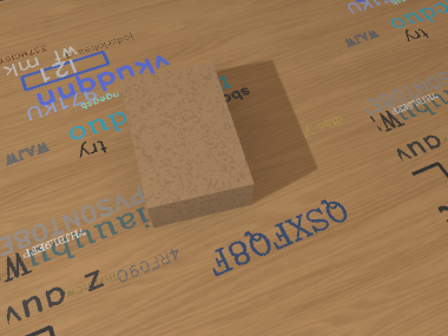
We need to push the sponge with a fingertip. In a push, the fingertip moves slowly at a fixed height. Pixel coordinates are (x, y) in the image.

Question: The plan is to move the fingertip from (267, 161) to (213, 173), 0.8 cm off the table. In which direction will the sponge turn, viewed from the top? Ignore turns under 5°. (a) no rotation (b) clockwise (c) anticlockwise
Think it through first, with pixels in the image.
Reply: In the image, it goes mostly left.
The center of mass is at (184, 141). Projected to the push's height, it's at (185, 147).
The push's line passes below the center of mass.
Pushing left, below the center of mass, turns it clockwise.
Answer: b
